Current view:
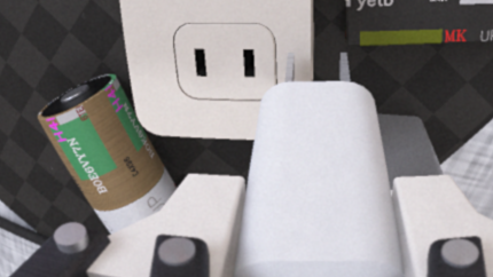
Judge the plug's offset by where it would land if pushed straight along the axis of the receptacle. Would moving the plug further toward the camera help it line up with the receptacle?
No

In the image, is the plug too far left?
No

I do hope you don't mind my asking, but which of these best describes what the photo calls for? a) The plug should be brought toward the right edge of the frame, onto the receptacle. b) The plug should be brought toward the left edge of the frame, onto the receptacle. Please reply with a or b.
b

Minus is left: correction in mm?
-22 mm

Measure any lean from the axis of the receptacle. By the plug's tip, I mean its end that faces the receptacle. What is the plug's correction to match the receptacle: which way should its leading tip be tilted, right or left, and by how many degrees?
Right, 3 degrees

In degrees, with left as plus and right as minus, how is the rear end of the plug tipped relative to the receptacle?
-3°

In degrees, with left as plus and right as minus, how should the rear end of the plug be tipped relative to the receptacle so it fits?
+3°

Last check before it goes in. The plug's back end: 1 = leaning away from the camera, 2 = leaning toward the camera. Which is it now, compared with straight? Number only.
1

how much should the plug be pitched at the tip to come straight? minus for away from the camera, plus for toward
-9°

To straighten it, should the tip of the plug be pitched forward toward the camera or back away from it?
The tip should be pitched back away from the camera.
